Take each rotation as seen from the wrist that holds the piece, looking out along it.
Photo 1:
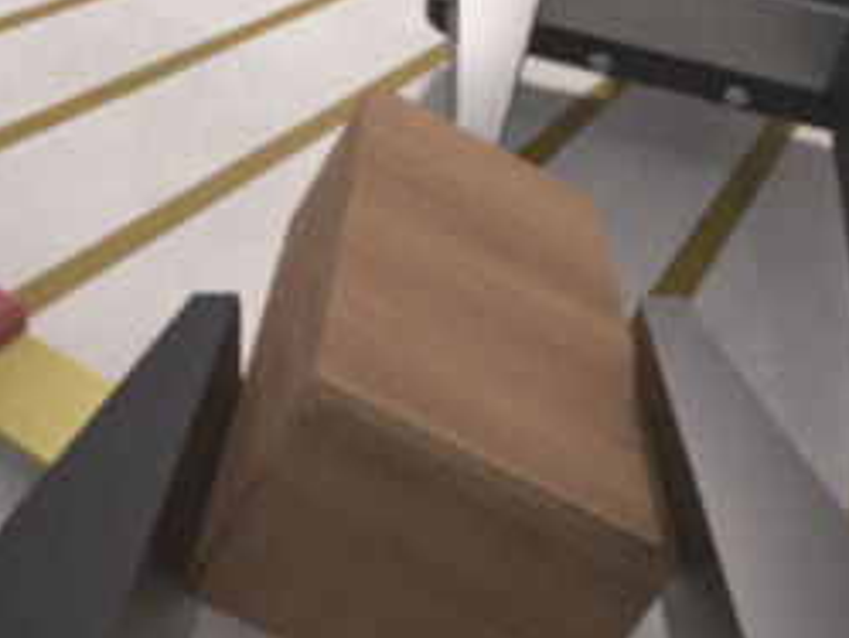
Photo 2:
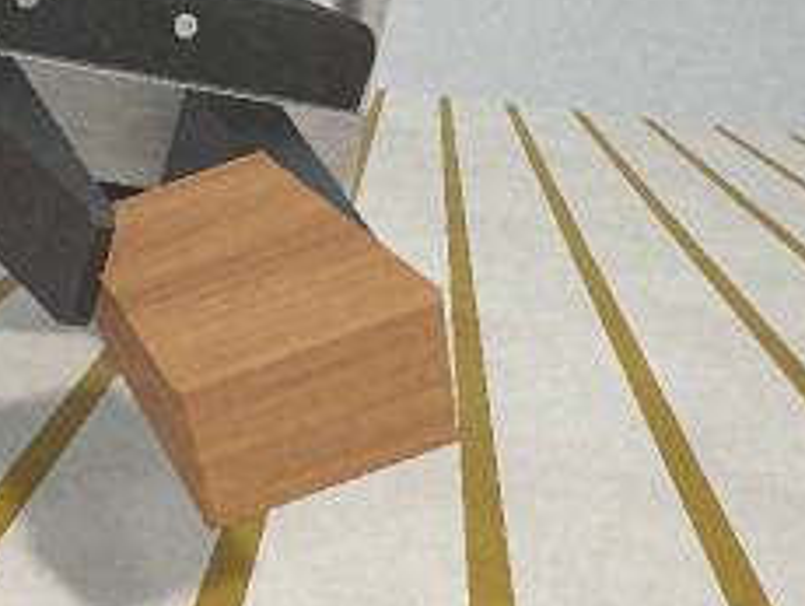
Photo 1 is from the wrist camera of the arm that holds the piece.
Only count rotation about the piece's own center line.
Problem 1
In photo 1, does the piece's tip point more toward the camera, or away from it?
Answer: Away
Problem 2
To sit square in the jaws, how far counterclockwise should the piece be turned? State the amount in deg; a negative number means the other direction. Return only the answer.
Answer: 28.7
